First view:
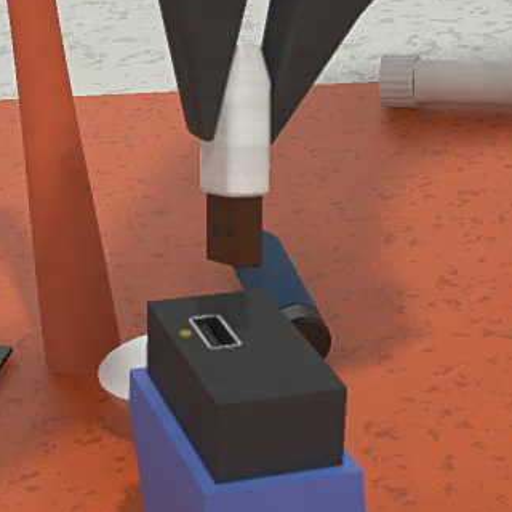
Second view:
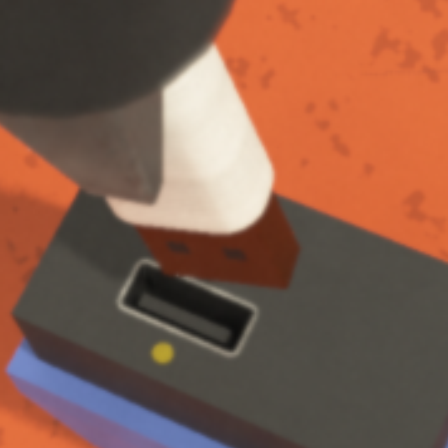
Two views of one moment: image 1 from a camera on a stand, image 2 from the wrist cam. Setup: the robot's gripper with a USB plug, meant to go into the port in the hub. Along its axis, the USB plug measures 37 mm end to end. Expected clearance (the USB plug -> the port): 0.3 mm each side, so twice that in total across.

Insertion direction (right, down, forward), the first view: [-0.05, 0.93, 0.36]
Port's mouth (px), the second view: [187, 307]
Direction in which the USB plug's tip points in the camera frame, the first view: [-0.02, 0.99, 0.12]
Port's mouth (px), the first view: [214, 331]
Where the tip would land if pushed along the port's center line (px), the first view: [231, 343]
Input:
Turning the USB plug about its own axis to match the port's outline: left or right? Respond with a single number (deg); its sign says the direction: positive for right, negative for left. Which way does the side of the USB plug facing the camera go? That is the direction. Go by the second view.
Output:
-11
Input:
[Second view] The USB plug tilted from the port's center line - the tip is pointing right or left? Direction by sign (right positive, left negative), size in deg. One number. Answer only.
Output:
9
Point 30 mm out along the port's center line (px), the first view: [218, 171]
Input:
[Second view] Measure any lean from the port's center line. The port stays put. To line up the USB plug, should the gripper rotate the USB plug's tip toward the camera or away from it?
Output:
Rotate the tip 12° away from the camera.
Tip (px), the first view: [233, 263]
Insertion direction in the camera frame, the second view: [0.17, 0.39, 0.91]
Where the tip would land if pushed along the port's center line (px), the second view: [244, 318]
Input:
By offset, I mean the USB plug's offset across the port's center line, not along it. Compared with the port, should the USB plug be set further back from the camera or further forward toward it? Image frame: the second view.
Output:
Further back
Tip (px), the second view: [231, 261]
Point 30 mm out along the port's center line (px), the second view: [148, 182]
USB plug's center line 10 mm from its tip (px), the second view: [199, 202]
